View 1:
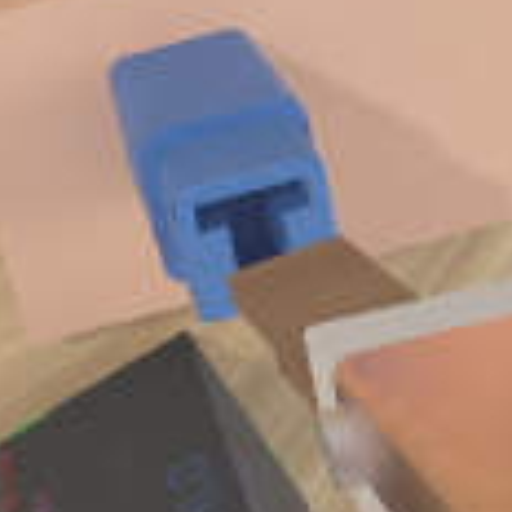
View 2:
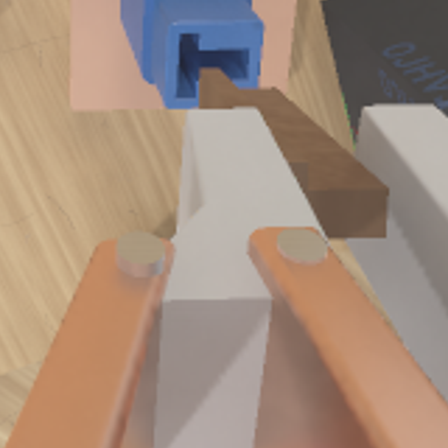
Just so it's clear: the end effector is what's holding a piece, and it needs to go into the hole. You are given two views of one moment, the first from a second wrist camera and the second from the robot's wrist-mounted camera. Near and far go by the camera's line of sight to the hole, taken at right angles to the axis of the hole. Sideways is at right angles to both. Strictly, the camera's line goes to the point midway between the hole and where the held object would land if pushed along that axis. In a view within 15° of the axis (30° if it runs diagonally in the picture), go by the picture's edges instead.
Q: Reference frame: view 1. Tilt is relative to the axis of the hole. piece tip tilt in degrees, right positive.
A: -10
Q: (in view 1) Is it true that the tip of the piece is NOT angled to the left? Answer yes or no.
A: no
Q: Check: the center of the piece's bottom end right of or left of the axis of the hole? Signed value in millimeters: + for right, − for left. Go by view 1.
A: 0.0
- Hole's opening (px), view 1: [260, 243]
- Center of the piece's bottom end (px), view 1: [293, 308]
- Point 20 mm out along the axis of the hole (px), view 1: [303, 326]
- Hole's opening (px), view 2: [213, 66]
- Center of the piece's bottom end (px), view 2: [237, 105]
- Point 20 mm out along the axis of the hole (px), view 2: [243, 116]
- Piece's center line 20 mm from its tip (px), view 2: [273, 147]
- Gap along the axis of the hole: 16.0 mm
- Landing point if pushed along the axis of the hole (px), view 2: [213, 66]
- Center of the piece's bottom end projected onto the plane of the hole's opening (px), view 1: [260, 243]
